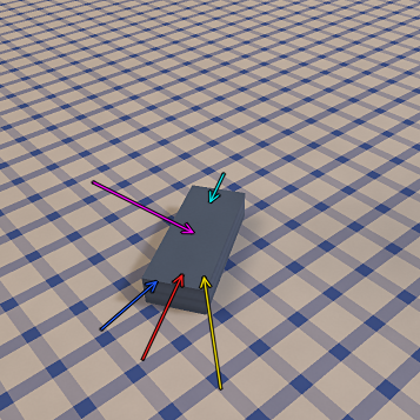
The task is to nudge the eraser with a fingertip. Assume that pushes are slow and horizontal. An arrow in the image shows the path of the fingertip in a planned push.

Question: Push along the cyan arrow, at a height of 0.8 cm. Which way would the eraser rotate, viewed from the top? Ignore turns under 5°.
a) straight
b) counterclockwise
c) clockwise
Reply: a
